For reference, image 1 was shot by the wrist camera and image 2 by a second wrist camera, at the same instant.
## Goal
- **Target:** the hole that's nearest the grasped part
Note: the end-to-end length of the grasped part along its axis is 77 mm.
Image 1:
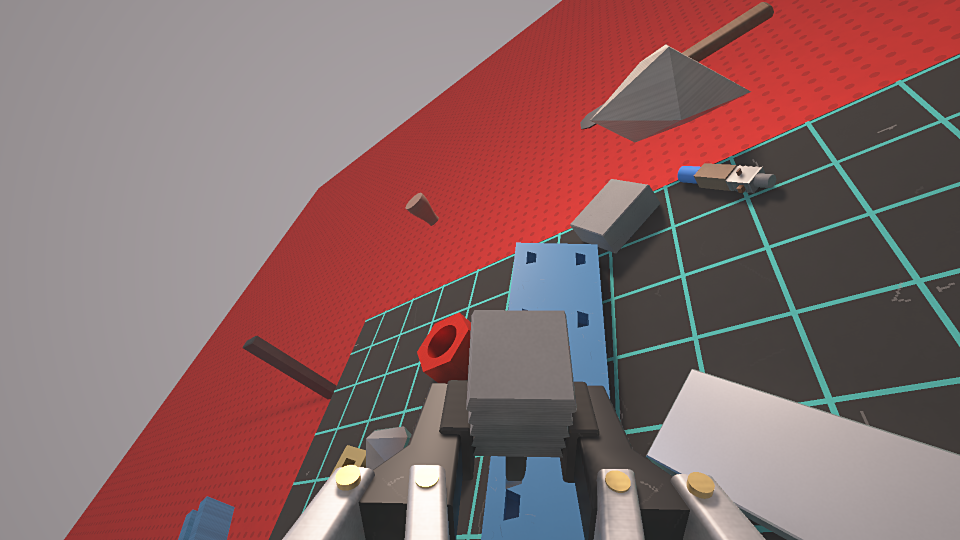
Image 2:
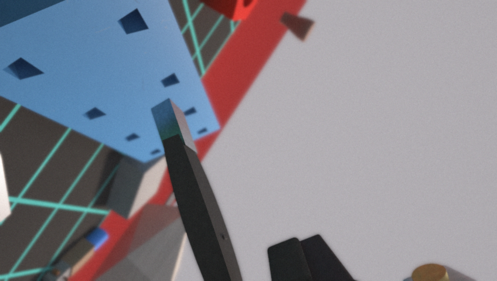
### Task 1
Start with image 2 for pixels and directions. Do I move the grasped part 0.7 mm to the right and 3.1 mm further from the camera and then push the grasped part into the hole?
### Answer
No. That move goes the wrong way. Tilt the grasped part's rear end 4° to the right and 5° further from the camera, pivoting on its tip. Turn it 5° clockwise, as seen from its rear end. Shift the grasped part 0.7 mm to the right and 3.1 mm nearer to the camera. Then guide it straight in.
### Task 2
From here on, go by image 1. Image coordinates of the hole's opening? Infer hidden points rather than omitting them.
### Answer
(512, 505)
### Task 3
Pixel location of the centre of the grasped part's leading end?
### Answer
(513, 472)
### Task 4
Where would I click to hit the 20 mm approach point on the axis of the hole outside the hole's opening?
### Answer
(509, 483)
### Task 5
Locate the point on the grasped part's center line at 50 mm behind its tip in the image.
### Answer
(517, 408)
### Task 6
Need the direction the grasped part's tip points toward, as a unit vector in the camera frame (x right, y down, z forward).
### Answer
[0.03, 0.66, 0.75]
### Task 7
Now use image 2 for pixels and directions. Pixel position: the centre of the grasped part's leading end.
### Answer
(165, 108)
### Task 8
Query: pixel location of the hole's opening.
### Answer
(132, 23)
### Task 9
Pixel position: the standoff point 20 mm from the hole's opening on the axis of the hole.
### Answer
(165, 98)
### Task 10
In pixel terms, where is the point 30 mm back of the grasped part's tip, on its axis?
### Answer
(208, 231)
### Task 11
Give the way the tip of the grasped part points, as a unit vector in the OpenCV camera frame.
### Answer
[-0.35, -0.90, 0.25]
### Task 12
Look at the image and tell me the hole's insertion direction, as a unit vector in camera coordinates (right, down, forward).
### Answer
[-0.41, -0.90, 0.16]
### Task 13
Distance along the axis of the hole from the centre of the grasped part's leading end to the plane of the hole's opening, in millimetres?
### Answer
21.2 mm
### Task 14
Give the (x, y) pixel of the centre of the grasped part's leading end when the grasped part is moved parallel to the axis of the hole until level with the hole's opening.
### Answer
(132, 30)
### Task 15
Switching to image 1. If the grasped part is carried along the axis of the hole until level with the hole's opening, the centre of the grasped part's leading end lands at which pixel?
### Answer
(515, 496)
